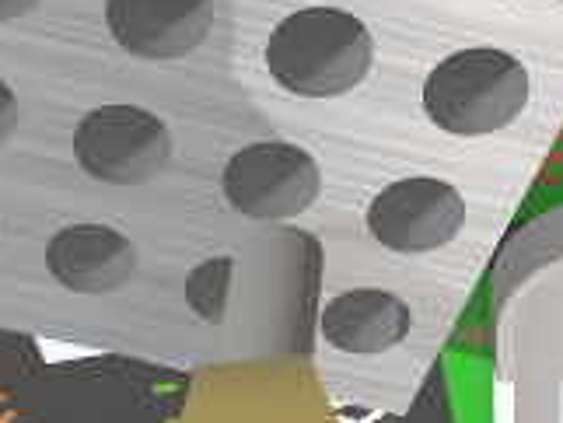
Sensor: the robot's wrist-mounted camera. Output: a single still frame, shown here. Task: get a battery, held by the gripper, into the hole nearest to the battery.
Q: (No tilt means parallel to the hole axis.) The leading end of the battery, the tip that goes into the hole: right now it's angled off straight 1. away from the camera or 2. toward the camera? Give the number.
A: 2
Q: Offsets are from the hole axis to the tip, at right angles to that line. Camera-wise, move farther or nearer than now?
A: Nearer
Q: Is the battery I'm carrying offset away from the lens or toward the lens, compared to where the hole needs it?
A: It's offset away from the lens.
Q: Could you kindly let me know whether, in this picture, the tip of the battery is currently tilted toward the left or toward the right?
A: The tip is tilted toward the right.
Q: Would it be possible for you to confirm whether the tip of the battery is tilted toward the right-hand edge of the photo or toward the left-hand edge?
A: It is tilted toward the right-hand edge.
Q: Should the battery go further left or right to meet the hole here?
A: left
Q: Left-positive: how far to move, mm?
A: 1.1 mm
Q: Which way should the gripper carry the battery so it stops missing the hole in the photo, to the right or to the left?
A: It should carry it to the left.
